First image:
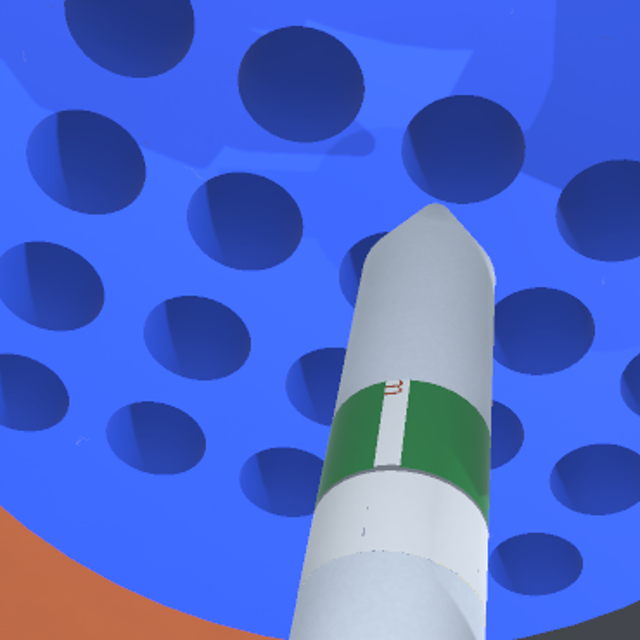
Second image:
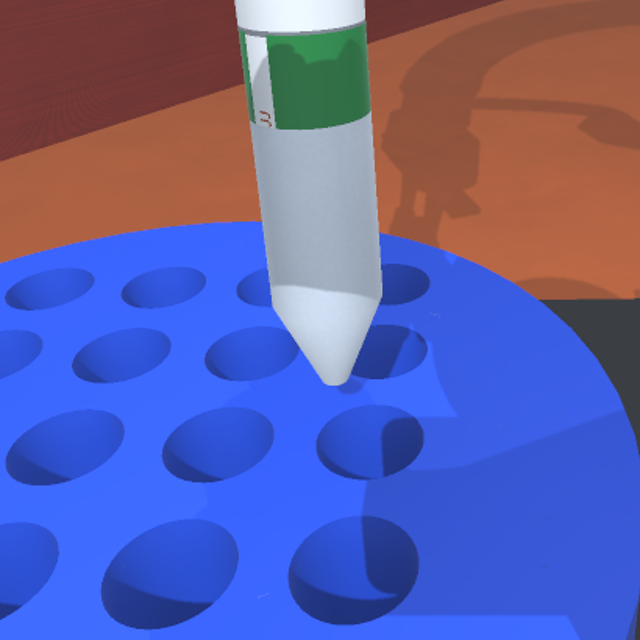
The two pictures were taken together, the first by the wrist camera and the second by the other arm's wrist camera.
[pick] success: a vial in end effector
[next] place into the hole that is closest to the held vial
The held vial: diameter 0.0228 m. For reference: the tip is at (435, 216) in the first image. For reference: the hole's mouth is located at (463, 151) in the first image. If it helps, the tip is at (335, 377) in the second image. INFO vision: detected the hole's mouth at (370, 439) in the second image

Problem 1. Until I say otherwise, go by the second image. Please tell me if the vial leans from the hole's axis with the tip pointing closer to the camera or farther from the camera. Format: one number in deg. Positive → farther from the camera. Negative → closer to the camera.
-2

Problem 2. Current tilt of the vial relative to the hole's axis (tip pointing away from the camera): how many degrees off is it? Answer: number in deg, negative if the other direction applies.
-2

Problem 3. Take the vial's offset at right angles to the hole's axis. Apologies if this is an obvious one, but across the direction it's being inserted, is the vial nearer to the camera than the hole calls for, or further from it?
further

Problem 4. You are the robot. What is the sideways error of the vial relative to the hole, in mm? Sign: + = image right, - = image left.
-7 mm

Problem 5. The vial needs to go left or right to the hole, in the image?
Right
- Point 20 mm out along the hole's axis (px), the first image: (463, 205)
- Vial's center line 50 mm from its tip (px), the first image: (415, 393)
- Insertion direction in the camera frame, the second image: [0.00, 0.91, 0.41]
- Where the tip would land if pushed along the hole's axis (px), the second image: (340, 433)
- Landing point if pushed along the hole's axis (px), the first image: (437, 175)

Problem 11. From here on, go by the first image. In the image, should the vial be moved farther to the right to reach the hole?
Yes

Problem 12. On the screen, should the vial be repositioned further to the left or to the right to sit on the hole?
It should be repositioned further to the right.
